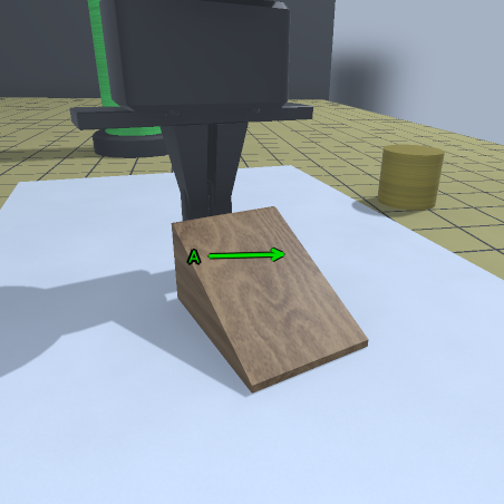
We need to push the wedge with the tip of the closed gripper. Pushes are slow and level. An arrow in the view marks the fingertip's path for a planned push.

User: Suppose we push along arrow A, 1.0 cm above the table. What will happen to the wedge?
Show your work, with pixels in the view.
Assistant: The push goes from (210, 256) to (281, 254).
In the view, it goes mostly right.
The center of mass is at (253, 284).
The push's line passes above the center of mass.
Pushing right, above the center of mass, turns it clockwise.
Answer: It slides, and turns clockwise by about 15° (seen from above).
